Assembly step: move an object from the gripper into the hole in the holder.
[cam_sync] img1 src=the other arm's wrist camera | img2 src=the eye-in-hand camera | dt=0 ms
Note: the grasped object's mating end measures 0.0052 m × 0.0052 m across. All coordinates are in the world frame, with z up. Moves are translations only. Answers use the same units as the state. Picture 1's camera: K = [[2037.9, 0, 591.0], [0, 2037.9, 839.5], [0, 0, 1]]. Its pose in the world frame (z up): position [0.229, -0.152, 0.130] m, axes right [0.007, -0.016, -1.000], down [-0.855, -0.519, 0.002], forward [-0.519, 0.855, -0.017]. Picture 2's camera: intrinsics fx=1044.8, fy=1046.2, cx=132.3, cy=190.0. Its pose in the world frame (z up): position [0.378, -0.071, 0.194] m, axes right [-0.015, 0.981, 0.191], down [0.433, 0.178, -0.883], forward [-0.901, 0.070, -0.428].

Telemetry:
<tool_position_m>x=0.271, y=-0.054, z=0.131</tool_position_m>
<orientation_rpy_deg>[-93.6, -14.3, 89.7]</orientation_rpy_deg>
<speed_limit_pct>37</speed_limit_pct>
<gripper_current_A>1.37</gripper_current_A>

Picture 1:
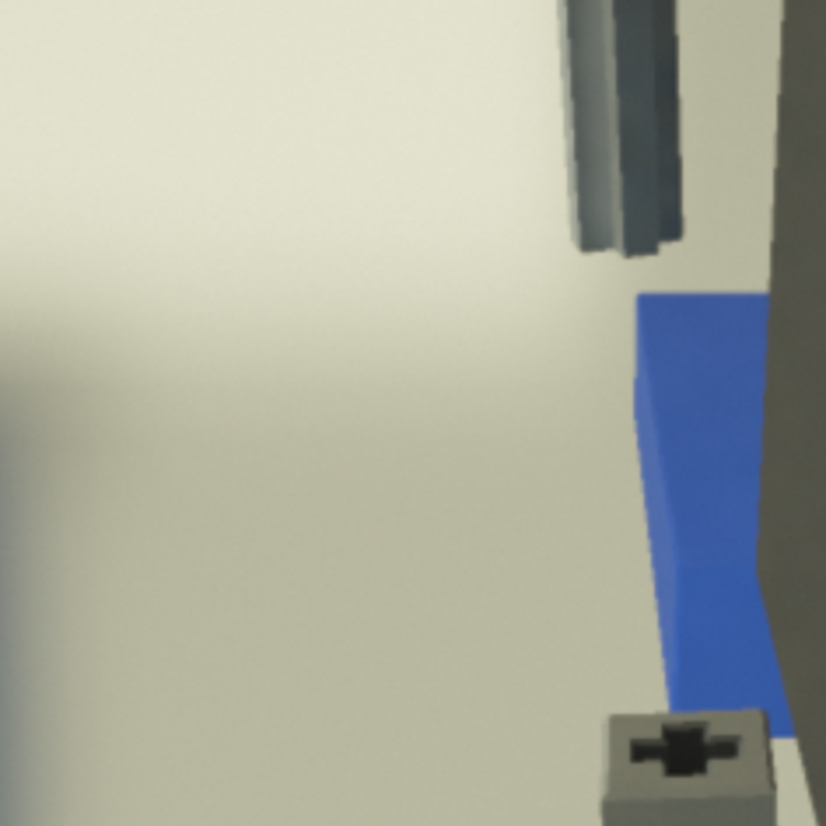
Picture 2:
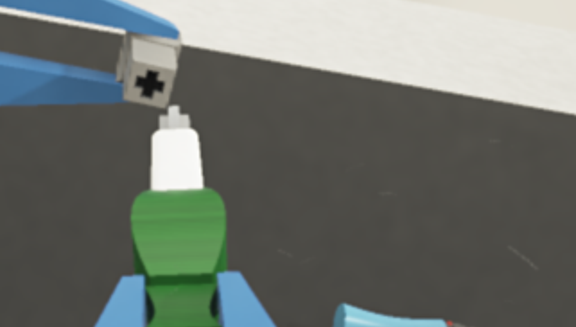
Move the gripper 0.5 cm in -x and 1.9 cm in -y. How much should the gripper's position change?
x=-0.005, y=-0.019, z=0.000
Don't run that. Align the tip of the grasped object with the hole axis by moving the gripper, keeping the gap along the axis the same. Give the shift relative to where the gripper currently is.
x=0.000, y=-0.004, z=-0.002
